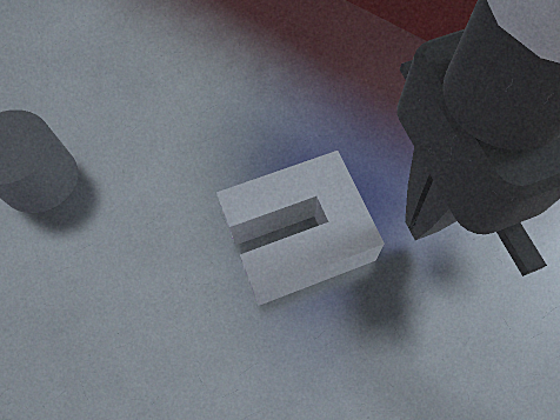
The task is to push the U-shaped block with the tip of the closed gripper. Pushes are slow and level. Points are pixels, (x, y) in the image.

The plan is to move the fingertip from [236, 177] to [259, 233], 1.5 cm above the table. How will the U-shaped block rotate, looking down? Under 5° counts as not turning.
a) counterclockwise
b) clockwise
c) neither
a
